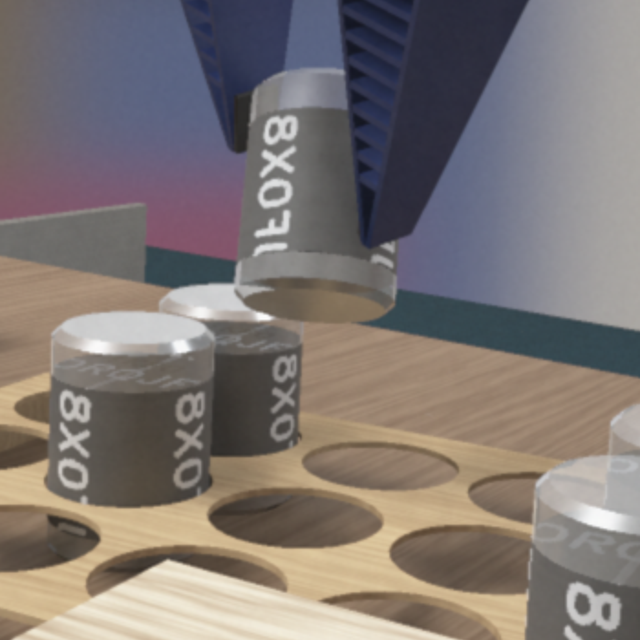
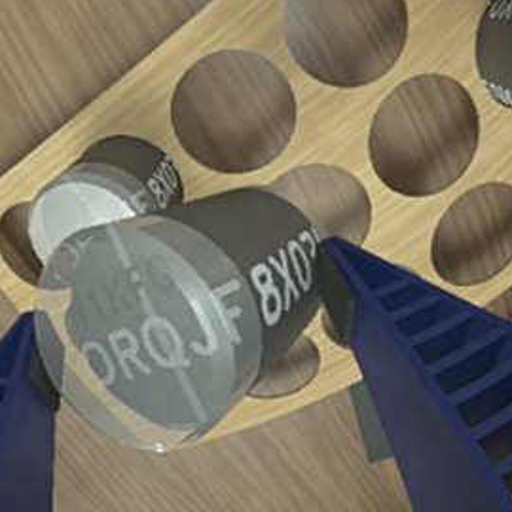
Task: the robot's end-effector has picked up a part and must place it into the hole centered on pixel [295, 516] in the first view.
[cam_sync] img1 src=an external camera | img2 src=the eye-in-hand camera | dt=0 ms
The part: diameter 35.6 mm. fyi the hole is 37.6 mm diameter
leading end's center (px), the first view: x=313, y=306
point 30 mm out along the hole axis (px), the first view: x=302, y=378
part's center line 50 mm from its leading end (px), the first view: x=330, y=96
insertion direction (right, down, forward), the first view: [-0.05, 0.99, 0.12]
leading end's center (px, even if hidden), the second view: x=259, y=262
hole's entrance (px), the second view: x=313, y=221
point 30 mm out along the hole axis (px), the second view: x=320, y=272
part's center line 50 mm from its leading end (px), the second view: x=111, y=348
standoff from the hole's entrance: 4.15 cm
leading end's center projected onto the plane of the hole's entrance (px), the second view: x=264, y=192
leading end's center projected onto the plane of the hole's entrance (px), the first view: x=305, y=488
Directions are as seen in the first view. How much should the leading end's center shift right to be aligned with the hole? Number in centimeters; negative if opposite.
-0.17
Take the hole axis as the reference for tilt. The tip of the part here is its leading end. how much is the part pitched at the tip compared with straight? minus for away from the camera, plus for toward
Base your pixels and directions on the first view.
+25°
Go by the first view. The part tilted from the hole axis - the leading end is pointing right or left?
left
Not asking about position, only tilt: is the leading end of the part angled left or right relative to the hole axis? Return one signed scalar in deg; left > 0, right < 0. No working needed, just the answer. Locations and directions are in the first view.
2
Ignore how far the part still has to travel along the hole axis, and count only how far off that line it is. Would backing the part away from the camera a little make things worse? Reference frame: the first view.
Yes
